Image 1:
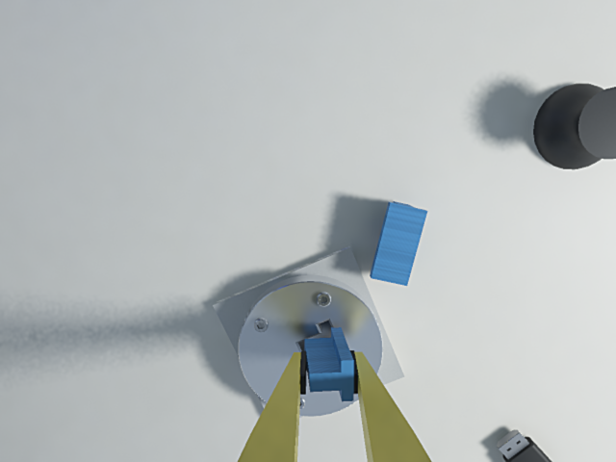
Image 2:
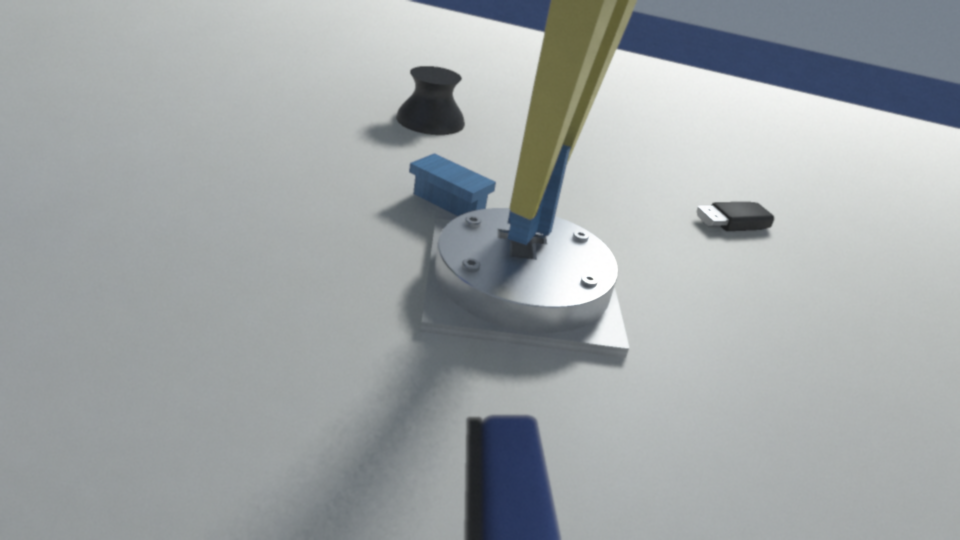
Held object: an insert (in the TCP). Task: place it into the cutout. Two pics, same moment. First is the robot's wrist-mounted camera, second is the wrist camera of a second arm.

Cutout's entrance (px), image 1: [318, 344]
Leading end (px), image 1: [322, 345]
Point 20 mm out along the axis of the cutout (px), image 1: [319, 363]
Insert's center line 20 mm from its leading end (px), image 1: [327, 364]
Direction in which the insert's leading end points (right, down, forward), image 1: [-0.06, -0.18, 0.98]
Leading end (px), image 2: [524, 233]
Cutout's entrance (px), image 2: [522, 244]
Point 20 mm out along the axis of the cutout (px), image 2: [532, 199]
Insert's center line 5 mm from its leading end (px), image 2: [526, 221]
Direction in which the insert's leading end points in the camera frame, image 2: [-0.15, 0.86, 0.49]
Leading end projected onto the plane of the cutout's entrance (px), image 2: [522, 241]
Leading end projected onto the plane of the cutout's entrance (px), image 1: [322, 342]
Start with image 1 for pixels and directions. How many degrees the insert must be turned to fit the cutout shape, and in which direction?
22° counterclockwise
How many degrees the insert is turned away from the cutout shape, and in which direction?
22° clockwise
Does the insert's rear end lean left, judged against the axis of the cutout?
No
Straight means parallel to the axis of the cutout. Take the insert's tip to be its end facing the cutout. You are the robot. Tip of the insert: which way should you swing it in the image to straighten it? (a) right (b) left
a
